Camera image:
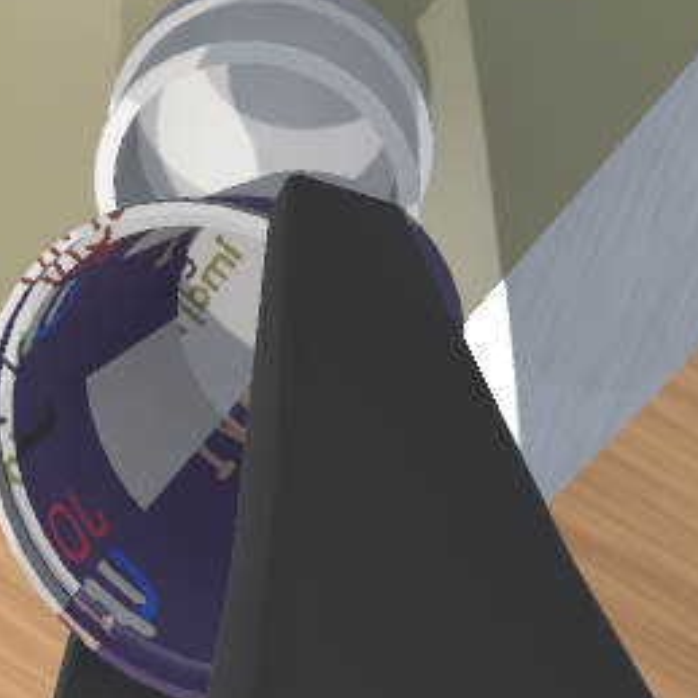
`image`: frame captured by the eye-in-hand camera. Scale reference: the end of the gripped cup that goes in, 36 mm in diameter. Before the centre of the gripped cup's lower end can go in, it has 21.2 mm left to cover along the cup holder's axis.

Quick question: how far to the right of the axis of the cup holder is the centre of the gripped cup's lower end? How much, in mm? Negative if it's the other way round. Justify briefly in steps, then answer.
Leading end at (311,319), cup holder at (252,196)
Gap along the axis ≈ 21.2 mm
Pushed straight in, it lands at (322,231)
Its miss has a component of 75.8 px to the right
Scale that way ≈ 7.34 px/mm
Offset = 75.8 / 7.34 = 10.3 mm
=> 10.3
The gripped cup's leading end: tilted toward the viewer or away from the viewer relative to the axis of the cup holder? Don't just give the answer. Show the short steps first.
Leading end at (311,319)
30 mm back along its center line: (232,412)
If it were straight, that would be at (289,500)
The difference has a component of 59.4 px toward the viewer
At about 8.59 px/mm, that's 59.4 / 8.59 = 6.9 mm
Its tail end leans asin(6.9 / 30) = 13° that way, so its leading end points away from the viewer
=> Away
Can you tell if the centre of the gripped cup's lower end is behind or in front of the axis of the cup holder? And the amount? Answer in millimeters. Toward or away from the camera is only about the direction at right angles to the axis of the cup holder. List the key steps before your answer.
Leading end at (311,319), cup holder at (252,196)
Gap along the axis ≈ 21.2 mm
Pushed straight in, it lands at (322,231)
Its miss has a component of 19.4 px away from the viewer
Scale that way ≈ 6.45 px/mm
Offset = 19.4 / 6.45 = 3.0 mm
=> Behind, 3.0 mm
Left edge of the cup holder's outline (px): (114,166)
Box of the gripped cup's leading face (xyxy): [173, 170, 464, 469]
